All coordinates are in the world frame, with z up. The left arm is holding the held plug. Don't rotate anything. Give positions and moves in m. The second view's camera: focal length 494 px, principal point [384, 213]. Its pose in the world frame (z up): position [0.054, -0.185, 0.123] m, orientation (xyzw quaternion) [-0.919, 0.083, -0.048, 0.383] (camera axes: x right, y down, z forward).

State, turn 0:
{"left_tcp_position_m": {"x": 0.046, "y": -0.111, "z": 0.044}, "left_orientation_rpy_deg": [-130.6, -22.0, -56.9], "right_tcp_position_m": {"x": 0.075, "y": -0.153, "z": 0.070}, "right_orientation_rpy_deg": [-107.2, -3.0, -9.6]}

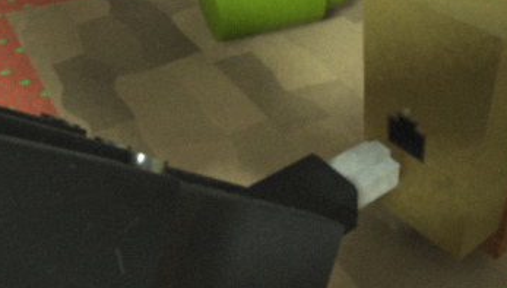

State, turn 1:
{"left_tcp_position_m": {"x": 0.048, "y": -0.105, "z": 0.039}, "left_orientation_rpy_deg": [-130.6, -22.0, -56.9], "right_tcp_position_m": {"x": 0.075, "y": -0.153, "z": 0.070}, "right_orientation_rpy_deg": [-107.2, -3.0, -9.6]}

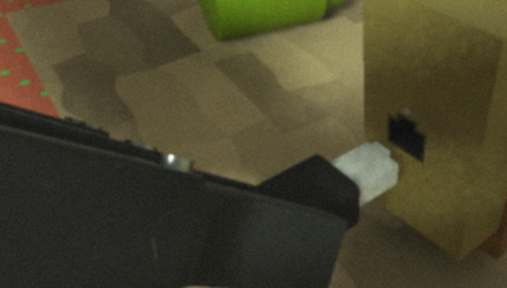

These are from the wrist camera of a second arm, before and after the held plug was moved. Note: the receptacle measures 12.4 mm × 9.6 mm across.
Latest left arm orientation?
[-130.6, -22.0, -56.9]
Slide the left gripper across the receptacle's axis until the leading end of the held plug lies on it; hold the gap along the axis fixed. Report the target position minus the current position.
{"x": -0.001, "y": 0.001, "z": 0.002}
